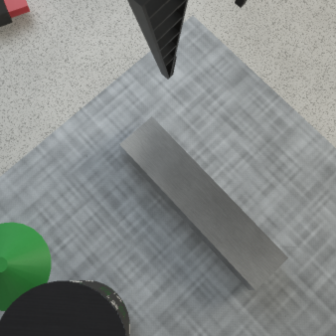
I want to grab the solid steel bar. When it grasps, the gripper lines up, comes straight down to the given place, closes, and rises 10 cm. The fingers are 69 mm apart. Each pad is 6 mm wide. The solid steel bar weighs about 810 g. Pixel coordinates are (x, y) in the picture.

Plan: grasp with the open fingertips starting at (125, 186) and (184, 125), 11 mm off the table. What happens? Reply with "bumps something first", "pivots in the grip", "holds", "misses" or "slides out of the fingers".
pivots in the grip
